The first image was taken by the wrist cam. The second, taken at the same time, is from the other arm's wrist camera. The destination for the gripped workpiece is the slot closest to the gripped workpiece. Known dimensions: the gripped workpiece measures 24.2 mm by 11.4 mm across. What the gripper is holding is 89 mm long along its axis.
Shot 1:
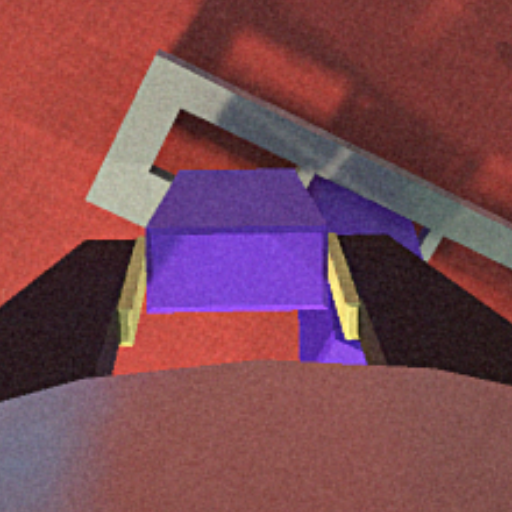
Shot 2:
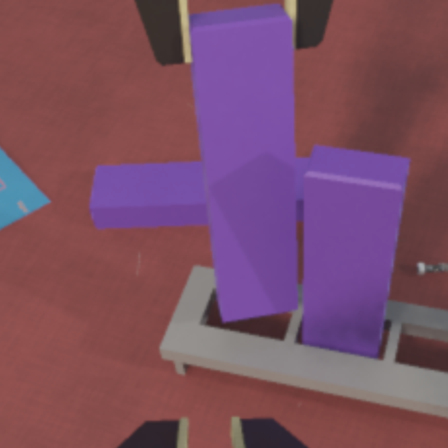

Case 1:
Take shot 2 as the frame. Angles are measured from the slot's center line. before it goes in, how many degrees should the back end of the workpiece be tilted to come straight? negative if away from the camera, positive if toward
+13.8°

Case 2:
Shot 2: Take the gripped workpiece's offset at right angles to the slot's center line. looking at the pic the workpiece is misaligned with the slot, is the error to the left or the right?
to the right

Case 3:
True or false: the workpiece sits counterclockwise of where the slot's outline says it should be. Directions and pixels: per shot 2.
True.

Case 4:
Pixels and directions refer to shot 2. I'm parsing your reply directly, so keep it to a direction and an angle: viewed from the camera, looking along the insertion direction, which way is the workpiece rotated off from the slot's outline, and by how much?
counterclockwise 27.3°

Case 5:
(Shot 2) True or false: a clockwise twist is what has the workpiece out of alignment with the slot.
False

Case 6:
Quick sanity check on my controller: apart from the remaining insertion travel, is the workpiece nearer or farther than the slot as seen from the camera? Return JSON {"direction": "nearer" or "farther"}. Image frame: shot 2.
{"direction": "nearer"}

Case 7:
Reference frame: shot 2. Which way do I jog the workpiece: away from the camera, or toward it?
away
